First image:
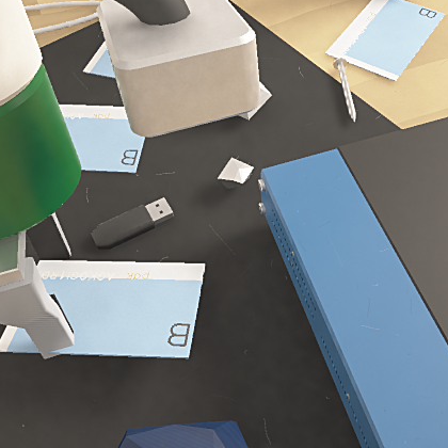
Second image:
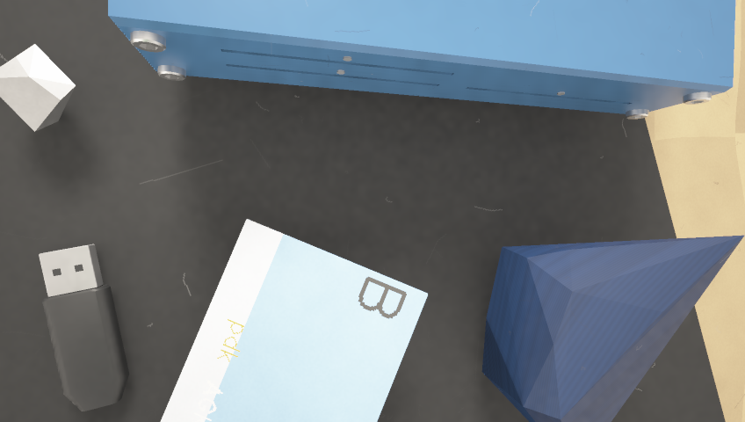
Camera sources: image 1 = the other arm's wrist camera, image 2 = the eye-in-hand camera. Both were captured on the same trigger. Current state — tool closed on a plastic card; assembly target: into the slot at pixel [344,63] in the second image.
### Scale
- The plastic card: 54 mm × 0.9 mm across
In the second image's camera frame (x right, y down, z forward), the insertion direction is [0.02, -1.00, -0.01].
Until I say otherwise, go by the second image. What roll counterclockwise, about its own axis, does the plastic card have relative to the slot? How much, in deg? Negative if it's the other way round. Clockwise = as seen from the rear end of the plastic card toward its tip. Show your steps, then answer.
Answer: Across its tip, its midline runs from [251, 220] to [423, 291]
Matched to the slot, that would run from [247, 221] to [418, 287]
So it's rolled about 14° counterclockwise
Answer: 14

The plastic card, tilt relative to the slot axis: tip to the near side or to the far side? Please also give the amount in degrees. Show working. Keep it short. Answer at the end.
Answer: If it were straight, the plastic card would be seen about 96° from end-on
It's seen about 94° from end-on
Its rear end leans 96 - 94 = 2° to the near side, so its tip points to the far side
Answer: Far side, 2°

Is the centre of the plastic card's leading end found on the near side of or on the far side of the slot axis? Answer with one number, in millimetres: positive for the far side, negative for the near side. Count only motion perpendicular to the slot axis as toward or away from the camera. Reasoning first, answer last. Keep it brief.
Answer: The second image: tip at [337, 256], slot at [344, 63]
The first image: tip at [197, 307], slot at [292, 257]
Let g be the gap along the axis, d the offset away from the second image's camera, and s the offset to the right in the second image
s ≈ -1.0 mm
In the second image it looks 50.0 mm out along the axis: 0.94 g + 0.33 d = 50.0
In the first image it looks 9.3 mm across the axis (down is positive): 0.59 d + 0.81 s = 9.3
Solving: g = 47.2 mm, d = 17.1 mm
Answer: 17.1

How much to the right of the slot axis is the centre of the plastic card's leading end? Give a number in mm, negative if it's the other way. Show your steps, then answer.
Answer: Tip at [337, 256], slot at [344, 63]
Gap along the axis ≈ 47.0 mm
Pushed straight in, it lands at [340, 84]
Its miss has a component of 4.1 px left
Scale that way ≈ 3.96 px/mm
Offset = 4.1 / 3.96 = 1.0 mm
Answer: -1.0

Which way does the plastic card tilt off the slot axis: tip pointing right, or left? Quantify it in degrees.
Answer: Right, 21°

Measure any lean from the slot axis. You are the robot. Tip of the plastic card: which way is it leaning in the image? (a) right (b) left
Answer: a
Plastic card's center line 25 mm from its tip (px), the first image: [144, 305]
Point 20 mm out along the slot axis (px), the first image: [250, 269]
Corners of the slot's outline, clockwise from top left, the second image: [225, 49], [451, 72], [448, 74], [225, 52]
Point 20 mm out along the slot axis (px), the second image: [343, 148]
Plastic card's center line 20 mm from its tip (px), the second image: [309, 324]
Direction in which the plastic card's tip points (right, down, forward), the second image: [0.38, -0.92, 0.04]
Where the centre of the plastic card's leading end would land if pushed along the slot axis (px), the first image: [292, 277]
